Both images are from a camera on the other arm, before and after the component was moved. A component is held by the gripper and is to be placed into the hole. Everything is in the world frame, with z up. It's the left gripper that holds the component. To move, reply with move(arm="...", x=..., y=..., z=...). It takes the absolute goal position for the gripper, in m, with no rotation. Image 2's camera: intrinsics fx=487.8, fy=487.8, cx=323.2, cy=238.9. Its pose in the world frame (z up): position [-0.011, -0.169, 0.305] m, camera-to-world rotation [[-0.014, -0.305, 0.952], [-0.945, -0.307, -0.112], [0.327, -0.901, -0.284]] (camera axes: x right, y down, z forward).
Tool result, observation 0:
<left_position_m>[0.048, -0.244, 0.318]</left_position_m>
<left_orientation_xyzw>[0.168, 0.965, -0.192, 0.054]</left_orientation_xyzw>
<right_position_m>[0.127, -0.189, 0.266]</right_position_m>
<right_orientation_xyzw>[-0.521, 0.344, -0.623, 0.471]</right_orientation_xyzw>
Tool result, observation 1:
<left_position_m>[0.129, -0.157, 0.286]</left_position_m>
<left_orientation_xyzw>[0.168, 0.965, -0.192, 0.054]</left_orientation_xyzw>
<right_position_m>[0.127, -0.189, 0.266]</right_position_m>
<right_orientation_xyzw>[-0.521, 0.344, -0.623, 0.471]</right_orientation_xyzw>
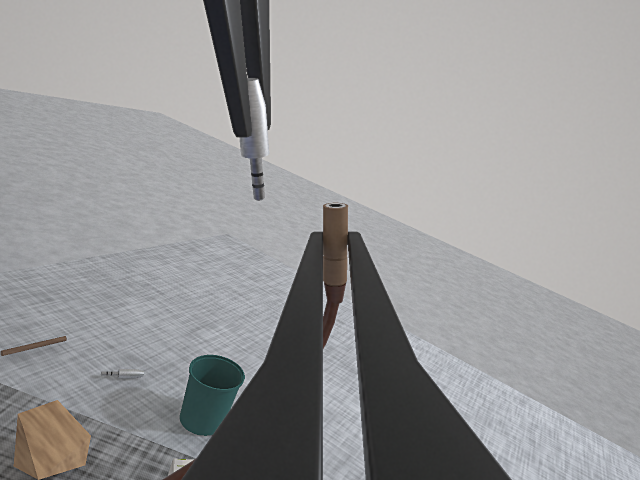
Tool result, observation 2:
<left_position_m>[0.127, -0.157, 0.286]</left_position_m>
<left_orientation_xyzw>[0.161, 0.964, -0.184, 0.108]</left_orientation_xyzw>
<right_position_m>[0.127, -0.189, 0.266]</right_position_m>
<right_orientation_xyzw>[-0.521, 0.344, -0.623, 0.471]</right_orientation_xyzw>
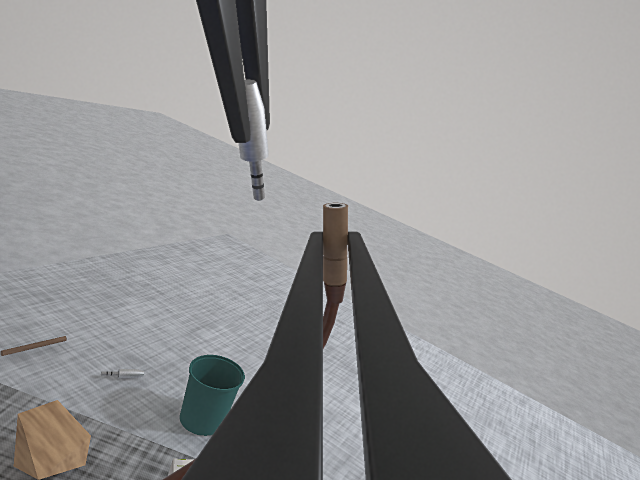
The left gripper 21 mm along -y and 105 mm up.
move(arm="left", x=0.127, y=-0.178, z=0.391)
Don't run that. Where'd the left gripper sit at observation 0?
[0.048, -0.244, 0.318]
